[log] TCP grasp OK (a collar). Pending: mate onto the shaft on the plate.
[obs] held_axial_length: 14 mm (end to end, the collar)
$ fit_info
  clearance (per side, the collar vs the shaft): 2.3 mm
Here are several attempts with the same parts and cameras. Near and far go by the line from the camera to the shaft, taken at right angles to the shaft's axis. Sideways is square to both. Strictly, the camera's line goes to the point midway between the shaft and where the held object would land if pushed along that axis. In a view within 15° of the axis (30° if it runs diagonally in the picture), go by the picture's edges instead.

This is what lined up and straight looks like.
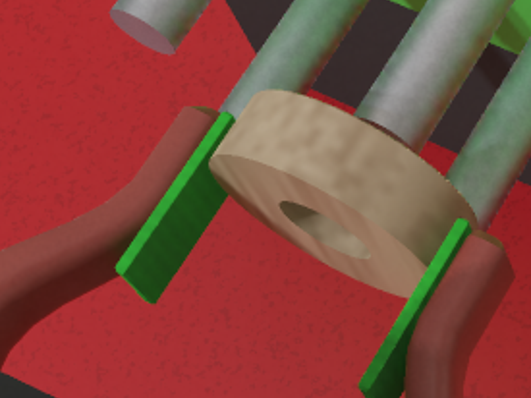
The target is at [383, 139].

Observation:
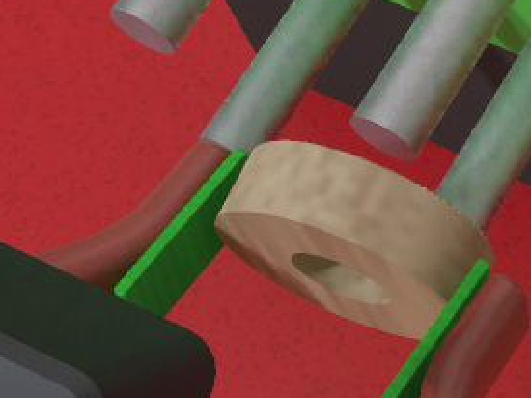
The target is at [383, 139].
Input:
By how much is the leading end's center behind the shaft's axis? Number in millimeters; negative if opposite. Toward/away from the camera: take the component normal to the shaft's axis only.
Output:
-4.2
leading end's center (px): [374, 210]
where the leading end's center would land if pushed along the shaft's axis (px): [412, 149]

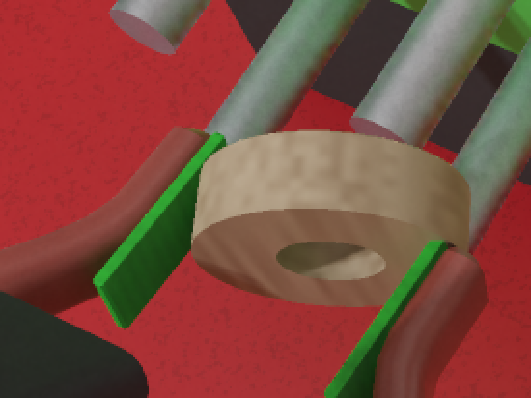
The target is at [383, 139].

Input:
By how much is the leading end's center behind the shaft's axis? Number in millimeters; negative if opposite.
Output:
-4.3
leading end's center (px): [338, 187]
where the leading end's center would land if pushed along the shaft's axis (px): [376, 127]

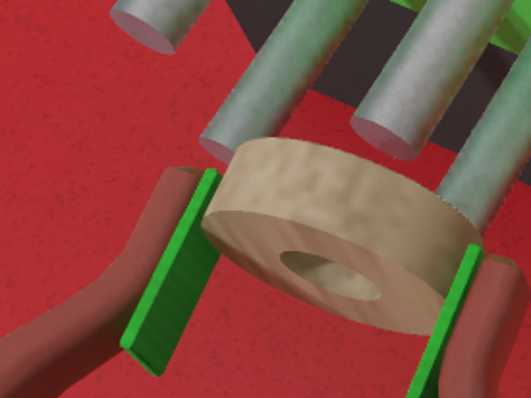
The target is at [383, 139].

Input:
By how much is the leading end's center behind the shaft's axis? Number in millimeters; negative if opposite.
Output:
-6.4
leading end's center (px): [362, 205]
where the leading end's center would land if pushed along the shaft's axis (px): [403, 139]

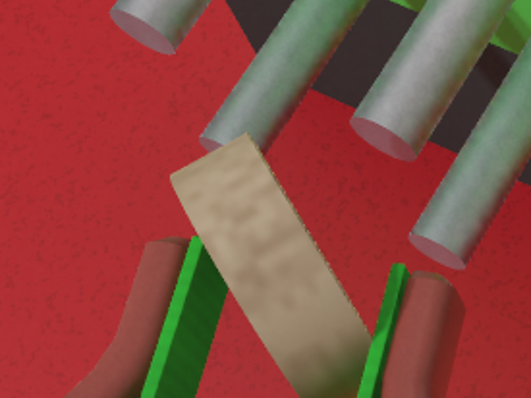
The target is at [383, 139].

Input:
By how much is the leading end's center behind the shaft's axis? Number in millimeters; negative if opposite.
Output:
-19.2
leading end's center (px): [322, 254]
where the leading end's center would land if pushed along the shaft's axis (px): [409, 116]

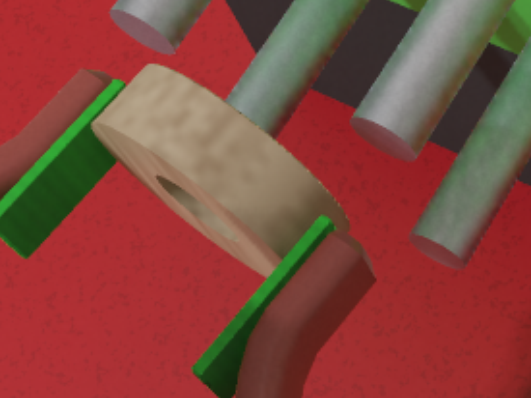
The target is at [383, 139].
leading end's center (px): [249, 150]
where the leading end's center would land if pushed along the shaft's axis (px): [286, 95]

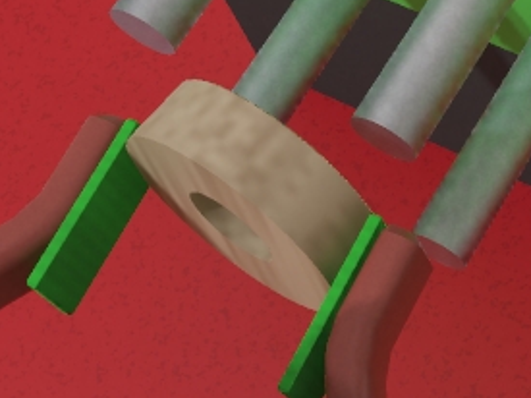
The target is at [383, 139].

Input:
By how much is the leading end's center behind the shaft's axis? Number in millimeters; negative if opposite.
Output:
5.8
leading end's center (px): [283, 169]
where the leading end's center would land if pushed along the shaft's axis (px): [321, 112]

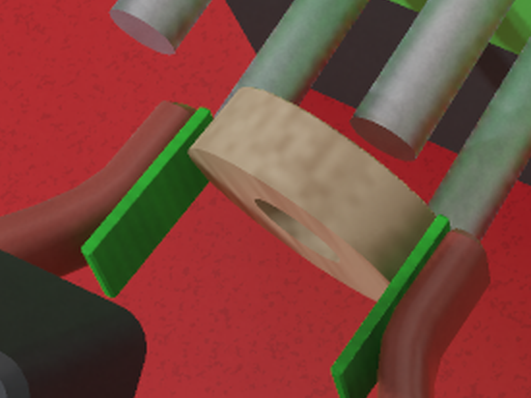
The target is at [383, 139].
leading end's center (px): [345, 169]
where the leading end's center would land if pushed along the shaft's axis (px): [370, 131]
